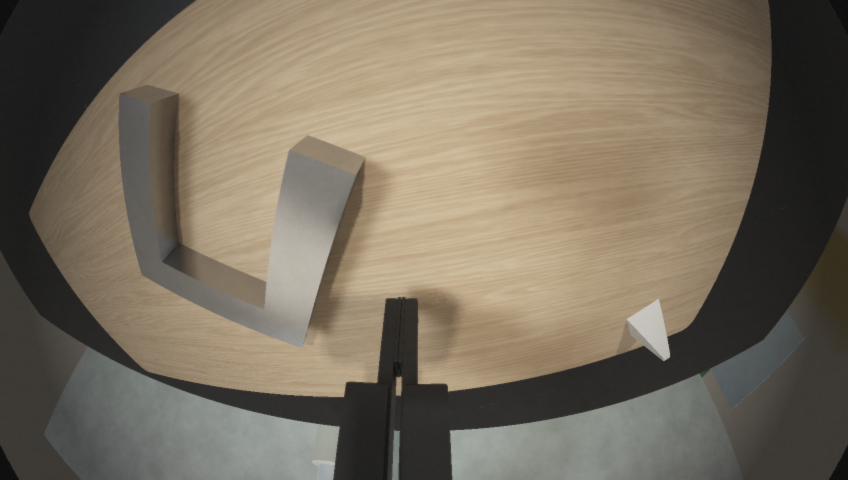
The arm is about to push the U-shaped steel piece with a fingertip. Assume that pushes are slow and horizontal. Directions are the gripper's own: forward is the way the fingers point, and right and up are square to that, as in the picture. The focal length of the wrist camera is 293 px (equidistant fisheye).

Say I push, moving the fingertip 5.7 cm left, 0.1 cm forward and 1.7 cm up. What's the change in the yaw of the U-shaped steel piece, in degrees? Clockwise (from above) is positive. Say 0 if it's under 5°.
0

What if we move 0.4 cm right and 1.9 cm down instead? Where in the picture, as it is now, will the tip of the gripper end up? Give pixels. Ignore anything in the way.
[413, 329]

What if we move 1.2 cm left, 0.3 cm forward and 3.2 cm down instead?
[384, 338]

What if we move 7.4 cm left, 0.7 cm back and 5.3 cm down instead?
[292, 363]
